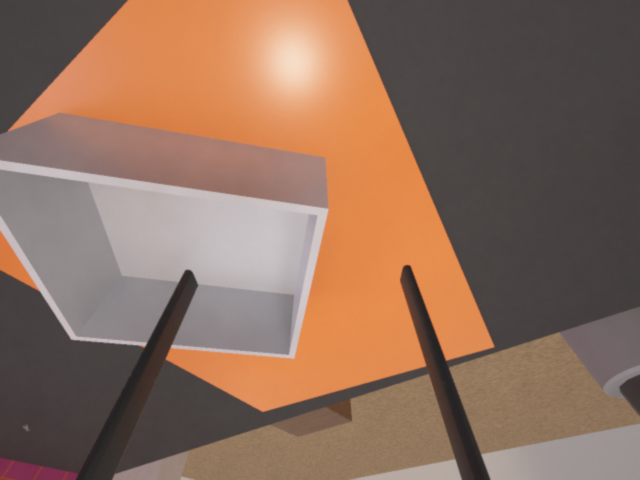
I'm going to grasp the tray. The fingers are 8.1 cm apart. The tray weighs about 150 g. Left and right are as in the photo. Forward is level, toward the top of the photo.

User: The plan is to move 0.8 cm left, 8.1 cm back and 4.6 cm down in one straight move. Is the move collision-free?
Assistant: Yes

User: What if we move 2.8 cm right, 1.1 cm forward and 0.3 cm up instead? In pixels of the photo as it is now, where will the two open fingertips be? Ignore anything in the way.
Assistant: (262, 260) and (485, 255)

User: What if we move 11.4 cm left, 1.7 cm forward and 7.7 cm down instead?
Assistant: (33, 159) and (174, 156)

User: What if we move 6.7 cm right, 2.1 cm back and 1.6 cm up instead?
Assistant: (364, 342) and (568, 338)
